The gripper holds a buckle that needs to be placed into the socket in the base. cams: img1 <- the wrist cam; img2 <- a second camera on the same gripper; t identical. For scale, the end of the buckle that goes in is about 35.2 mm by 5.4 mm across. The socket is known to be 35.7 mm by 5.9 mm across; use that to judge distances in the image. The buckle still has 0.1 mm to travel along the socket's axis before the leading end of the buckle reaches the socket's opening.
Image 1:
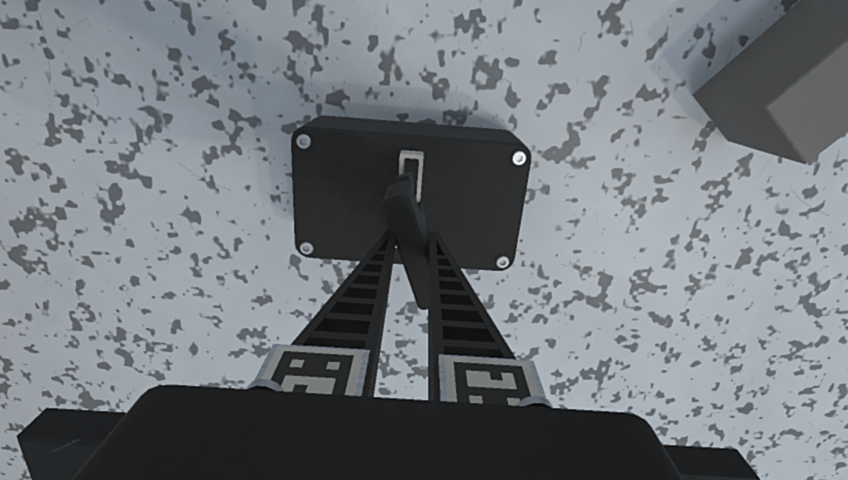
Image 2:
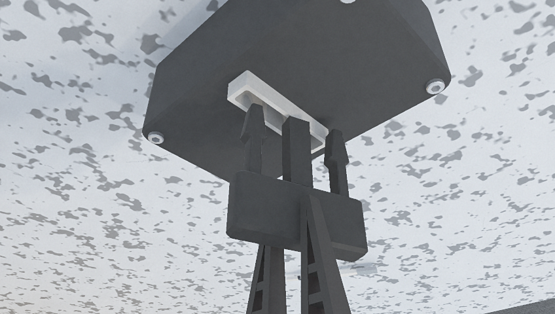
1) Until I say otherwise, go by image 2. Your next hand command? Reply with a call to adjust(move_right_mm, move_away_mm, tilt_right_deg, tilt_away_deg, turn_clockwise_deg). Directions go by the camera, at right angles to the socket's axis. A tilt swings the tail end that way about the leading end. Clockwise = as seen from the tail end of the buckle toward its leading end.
adjust(-4.4, 0.1, 0, 0, 21)
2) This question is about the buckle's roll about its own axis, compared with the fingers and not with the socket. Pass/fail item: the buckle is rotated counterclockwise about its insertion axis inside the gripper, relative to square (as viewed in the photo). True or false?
True
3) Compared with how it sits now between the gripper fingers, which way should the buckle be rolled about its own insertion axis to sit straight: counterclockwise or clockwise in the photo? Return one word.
clockwise
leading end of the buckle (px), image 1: (416,211)
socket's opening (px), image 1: (408,203)
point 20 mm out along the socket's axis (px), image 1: (406,221)
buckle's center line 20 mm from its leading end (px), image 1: (415,230)
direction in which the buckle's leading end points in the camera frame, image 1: [0.00, -0.38, 0.92]
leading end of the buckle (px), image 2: (295,122)
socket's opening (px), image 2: (281,122)
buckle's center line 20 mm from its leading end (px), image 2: (297,175)
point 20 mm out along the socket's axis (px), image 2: (282,175)
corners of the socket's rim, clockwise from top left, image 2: (233,99), (246,89), (324,143), (310,151)
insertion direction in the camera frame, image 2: [0.00, -0.81, 0.59]
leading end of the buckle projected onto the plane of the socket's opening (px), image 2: (295,122)
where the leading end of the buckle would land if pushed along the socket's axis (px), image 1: (416,211)
